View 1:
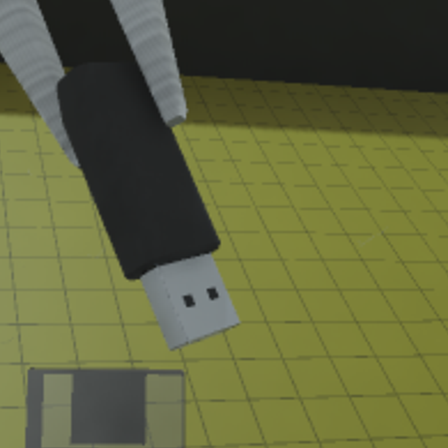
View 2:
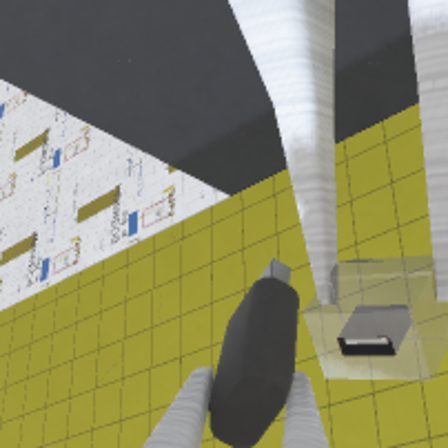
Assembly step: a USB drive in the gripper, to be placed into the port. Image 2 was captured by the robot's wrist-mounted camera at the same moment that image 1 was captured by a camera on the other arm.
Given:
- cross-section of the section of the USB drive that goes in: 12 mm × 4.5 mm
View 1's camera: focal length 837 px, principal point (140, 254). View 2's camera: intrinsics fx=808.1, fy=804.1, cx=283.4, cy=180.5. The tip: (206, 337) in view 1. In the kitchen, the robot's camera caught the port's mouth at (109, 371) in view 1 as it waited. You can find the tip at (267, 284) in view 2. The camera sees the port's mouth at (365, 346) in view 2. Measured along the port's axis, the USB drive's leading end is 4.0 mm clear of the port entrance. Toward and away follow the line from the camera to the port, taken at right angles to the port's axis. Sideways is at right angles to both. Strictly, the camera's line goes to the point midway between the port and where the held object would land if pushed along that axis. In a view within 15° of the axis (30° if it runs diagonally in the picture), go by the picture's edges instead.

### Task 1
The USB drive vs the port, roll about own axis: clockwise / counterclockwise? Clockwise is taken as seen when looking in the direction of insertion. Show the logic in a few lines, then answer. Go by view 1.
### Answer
Across its tip, its midline runs from (196, 342) to (216, 333)
Matched to the port, that would run from (205, 338) to (206, 336)
So it's rolled about 41° counterclockwise
Answer: counterclockwise
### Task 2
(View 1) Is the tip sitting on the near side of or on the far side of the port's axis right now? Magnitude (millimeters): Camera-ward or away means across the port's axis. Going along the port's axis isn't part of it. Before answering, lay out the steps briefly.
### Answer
View 1: tip at (206, 337), port at (109, 371)
View 2: tip at (267, 284), port at (365, 346)
Let g be the gap along the axis, d the offset away from view 1's camera, and s the offset to the right in view 1
s ≈ 15.2 mm
In view 1 it looks 5.1 mm out along the axis: 1.0 g - 0.06 d = 5.1
In view 2 it looks -23.7 mm across the axis (right is positive): 0.63 d - 0.77 s = -23.7
Solving: g = 4.0 mm, d = -19.0 mm
Answer: 19.0 mm to the near side
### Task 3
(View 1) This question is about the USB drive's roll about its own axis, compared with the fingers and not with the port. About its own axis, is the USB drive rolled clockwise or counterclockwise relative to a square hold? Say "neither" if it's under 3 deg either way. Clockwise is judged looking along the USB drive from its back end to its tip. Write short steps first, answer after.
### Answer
Across its tip, its midline runs from (196, 342) to (216, 333)
Square in the fingers, that would run from (192, 343) to (219, 331)
So it's rolled about 30° clockwise
Answer: clockwise
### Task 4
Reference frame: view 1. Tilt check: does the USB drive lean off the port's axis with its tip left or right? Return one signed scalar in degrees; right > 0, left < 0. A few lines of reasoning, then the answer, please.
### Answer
Tip at (206, 337)
30 mm back along its center line: (130, 156)
If it were straight, that would be at (205, 143)
The difference has a component of 75.0 px left
At about 6.46 px/mm, that's 75.0 / 6.46 = 11.6 mm
Its back end leans asin(11.6 / 30) = 23° that way, so its tip points right
Answer: 23
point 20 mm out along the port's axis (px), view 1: (112, 255)
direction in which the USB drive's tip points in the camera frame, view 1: [0.38, 0.91, -0.17]
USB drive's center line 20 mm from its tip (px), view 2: (259, 333)
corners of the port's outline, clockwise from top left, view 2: (336, 337), (390, 336), (396, 356), (342, 356)
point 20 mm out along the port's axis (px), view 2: (331, 409)
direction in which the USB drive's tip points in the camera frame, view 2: [0.05, -0.34, 0.94]
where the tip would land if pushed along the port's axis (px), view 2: (275, 274)
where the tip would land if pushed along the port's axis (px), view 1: (206, 365)
